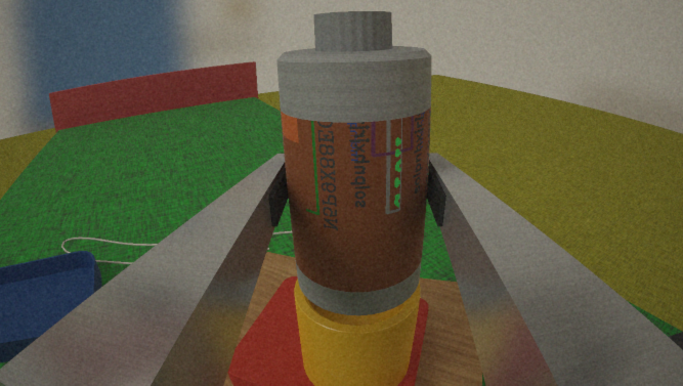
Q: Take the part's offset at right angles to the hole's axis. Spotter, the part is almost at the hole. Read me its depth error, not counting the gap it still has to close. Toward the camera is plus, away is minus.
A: +22 mm
